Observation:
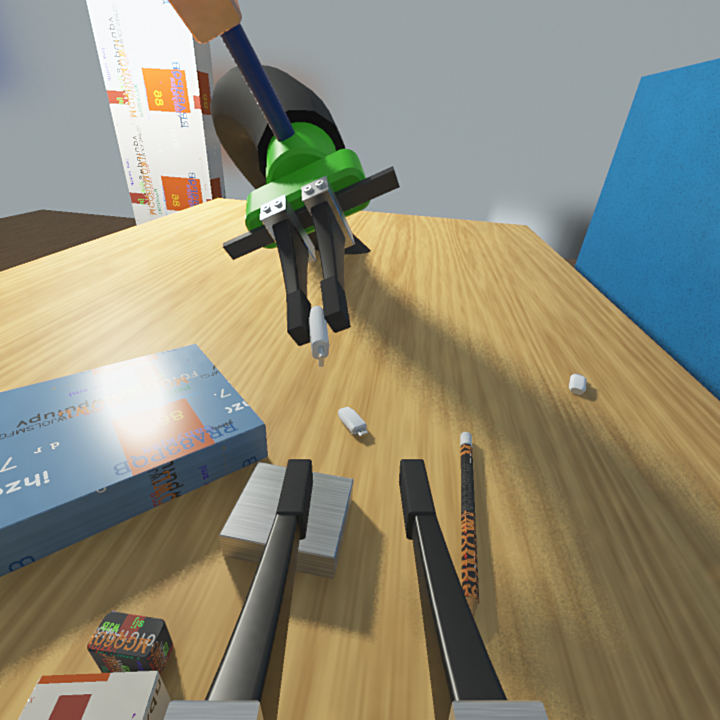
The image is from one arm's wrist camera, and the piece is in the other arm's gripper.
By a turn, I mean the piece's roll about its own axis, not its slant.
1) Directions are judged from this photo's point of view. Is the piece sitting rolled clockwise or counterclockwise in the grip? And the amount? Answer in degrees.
Clockwise, 27.5°
